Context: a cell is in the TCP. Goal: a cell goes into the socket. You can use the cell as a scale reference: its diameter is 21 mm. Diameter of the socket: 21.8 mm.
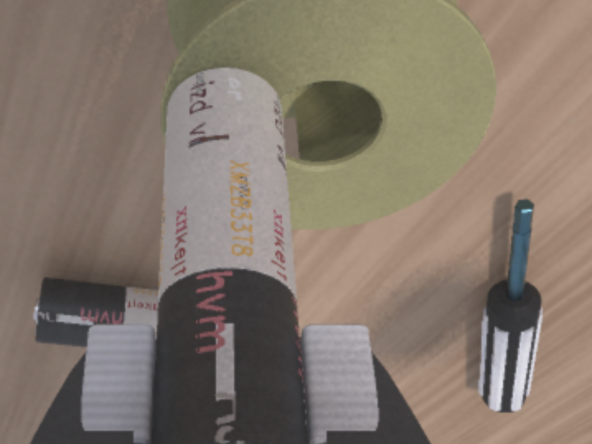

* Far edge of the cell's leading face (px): (229, 153)
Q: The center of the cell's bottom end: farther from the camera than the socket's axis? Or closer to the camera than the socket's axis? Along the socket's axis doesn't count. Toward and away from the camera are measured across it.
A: Closer
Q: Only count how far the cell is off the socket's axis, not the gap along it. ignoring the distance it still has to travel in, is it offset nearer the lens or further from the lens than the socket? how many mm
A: nearer the lens, 7.6 mm
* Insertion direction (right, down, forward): [0.00, -0.81, 0.59]
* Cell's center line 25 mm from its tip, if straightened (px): (225, 216)
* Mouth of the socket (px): (324, 128)
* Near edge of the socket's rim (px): (324, 83)
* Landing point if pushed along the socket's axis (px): (224, 106)
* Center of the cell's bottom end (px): (224, 112)
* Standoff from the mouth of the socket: 1.6 mm
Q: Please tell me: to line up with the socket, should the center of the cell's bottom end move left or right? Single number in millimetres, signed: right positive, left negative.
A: 18.5
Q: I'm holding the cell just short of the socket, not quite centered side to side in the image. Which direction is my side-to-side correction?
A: Rightward.
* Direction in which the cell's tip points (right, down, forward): [0.00, -0.81, 0.59]
